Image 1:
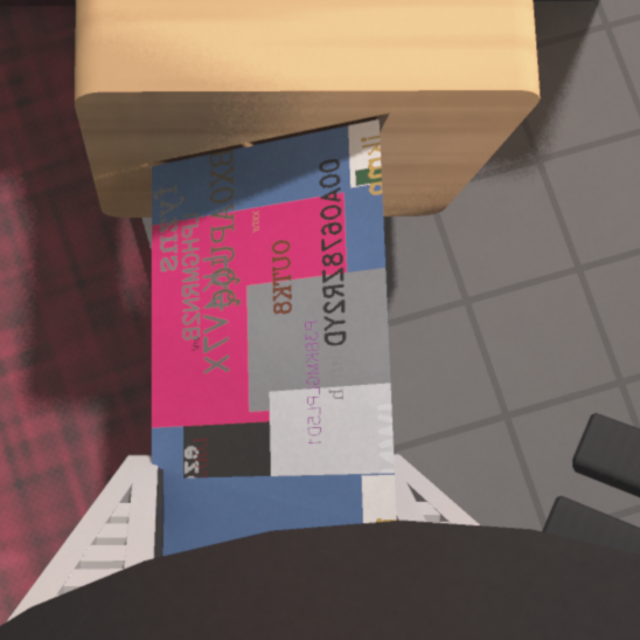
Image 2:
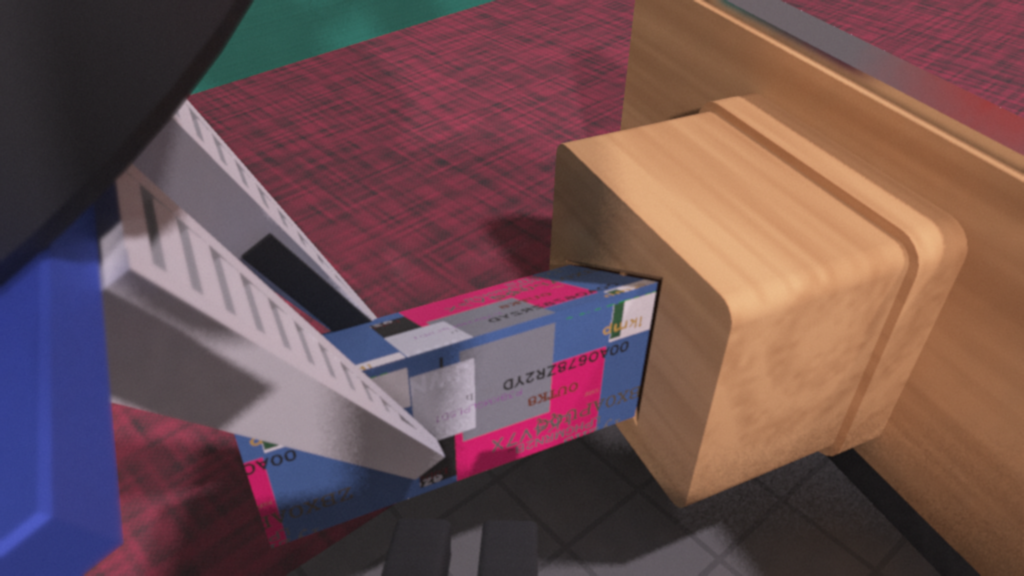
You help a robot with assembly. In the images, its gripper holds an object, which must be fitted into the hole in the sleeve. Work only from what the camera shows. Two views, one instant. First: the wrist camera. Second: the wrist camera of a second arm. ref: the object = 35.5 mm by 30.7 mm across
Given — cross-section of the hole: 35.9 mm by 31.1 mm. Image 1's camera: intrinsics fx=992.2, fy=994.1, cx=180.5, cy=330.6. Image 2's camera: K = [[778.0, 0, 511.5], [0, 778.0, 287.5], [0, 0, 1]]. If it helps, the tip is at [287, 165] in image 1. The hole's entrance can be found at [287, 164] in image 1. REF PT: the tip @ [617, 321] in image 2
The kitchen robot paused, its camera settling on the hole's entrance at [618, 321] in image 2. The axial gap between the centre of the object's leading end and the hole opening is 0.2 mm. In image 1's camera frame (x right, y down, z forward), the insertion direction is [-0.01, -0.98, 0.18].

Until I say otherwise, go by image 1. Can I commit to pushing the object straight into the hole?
Yes. It's lined up and straight, so guide it straight in.
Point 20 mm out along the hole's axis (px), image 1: [290, 295]
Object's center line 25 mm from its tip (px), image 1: [292, 329]
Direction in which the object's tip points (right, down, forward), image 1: [-0.01, -0.98, 0.18]
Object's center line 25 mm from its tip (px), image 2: [504, 357]
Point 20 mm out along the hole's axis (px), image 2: [528, 349]
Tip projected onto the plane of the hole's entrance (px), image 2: [618, 321]
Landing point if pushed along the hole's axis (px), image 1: [287, 164]
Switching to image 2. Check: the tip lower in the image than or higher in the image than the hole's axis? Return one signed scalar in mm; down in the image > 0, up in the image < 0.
0.0
